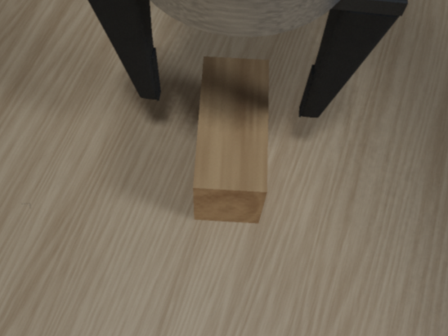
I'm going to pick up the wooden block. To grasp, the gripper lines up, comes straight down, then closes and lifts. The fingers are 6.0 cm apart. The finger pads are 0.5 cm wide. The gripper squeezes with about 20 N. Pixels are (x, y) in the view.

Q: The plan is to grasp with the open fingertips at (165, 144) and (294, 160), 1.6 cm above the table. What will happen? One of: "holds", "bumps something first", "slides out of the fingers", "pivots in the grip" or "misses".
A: holds
